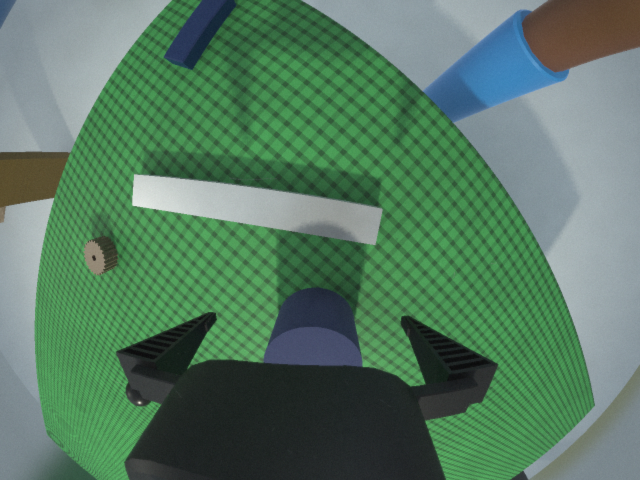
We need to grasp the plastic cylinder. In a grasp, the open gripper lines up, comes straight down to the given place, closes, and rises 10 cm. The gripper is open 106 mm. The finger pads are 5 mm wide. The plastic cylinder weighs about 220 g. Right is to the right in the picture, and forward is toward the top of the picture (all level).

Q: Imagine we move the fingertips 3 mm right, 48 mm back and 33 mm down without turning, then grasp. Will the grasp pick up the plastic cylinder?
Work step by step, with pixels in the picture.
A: Open fingertips: [245, 350] and [385, 352]
Their height above the table: 51 mm
Way in: clear.
The fingers overlap it by 14 mm from their tips.
Width at the pads: 69 mm
Once gripped, the pads press on it head-on.
Weight: about 220 g
Center of mass: [314, 342], 3 mm horizontally from the middle of where it's gripped
The pads can hold that.
Answer: Yes

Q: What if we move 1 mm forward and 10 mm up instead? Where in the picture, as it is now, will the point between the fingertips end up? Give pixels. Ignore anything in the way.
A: [305, 329]

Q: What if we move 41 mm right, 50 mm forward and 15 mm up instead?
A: [395, 239]

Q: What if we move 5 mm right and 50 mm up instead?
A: [310, 384]

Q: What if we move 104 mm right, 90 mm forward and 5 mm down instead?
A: [489, 163]
